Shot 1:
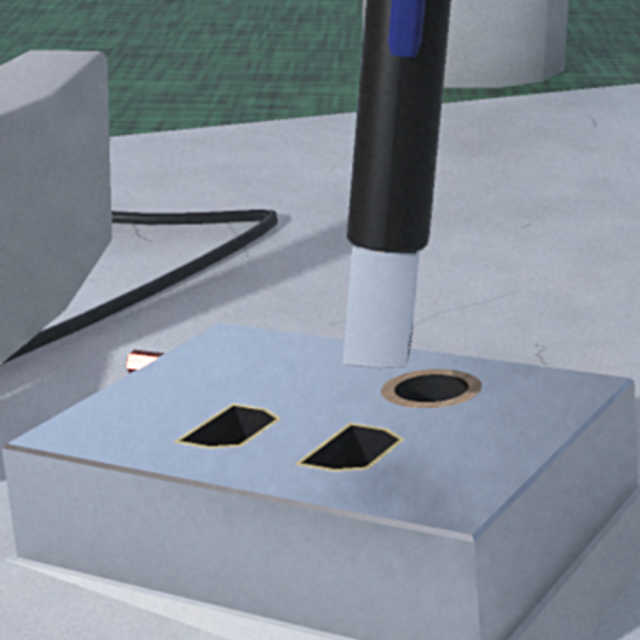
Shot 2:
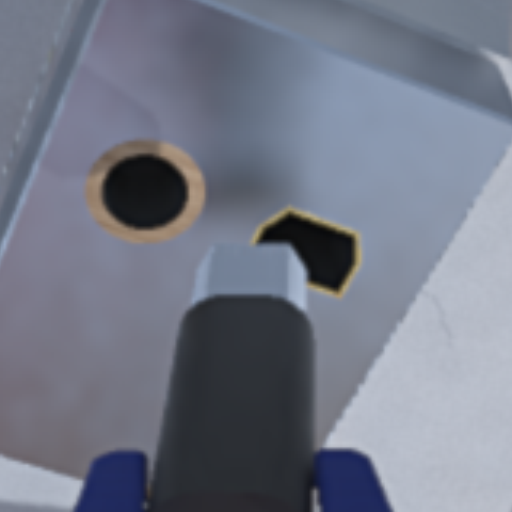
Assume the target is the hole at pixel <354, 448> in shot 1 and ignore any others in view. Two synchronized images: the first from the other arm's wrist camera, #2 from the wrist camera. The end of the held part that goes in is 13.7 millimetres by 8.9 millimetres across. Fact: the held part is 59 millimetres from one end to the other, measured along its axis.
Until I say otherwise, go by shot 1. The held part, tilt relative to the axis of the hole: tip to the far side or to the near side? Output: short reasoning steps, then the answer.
If it were straight, the held part would be seen about 69° from end-on
It's seen about 73° from end-on
Its tail end leans 73 - 69 = 4° to the far side, so its tip points to the near side
Answer: Near side
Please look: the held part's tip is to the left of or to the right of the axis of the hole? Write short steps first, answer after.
Tip at [378, 355], hole at [354, 448]
Gap along the axis ≈ 10.9 mm
Pushed straight in, it lands at [383, 424]
Its miss has a component of 30.6 px right
Scale that way ≈ 6.92 px/mm
Offset = 30.6 / 6.92 = 4.4 mm
Answer: Right
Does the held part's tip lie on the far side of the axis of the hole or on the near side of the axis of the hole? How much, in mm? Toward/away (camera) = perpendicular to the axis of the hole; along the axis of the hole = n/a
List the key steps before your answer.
Shot 1: tip at [378, 355], hole at [354, 448]
Shot 2: tip at [251, 275], hole at [307, 250]
Let g be the gap along the axis, d the offset away from shot 1's camera, and s the offset to the right in shot 1
s ≈ 4.4 mm
In shot 1 it looks 13.1 mm out along the axis: 0.91 g + 0.41 d = 13.1
In shot 2 it looks -7.5 mm across the axis (right is positive): -1.0 d + 0.03 s = -7.5
Solving: g = 11.0 mm, d = 7.6 mm
Answer: Far side, 7.6 mm
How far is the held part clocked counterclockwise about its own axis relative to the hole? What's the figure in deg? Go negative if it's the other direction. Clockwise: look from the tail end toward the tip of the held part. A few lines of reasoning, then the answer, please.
Across its tip, its midline runs from [347, 351] to [408, 358]
Matched to the hole, that would run from [351, 348] to [405, 361]
So it's rolled about 24° counterclockwise
Answer: 24
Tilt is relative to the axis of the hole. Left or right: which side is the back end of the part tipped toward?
Right
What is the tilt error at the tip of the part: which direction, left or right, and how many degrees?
Left, 9°
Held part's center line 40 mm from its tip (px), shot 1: [401, 82]
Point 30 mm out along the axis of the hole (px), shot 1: [338, 247]
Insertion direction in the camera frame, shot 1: [0.07, 0.97, 0.24]
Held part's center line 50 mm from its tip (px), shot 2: [232, 492]
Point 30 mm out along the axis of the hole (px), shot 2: [328, 385]
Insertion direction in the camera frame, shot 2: [-0.02, -0.59, 0.81]
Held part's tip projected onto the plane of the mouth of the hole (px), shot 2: [247, 230]
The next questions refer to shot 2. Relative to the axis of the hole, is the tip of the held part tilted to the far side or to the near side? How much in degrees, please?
Far side, 9 degrees
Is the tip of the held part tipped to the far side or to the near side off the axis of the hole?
Far side
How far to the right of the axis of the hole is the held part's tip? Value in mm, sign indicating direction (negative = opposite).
-7.7
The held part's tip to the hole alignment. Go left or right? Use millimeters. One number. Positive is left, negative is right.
-7.7
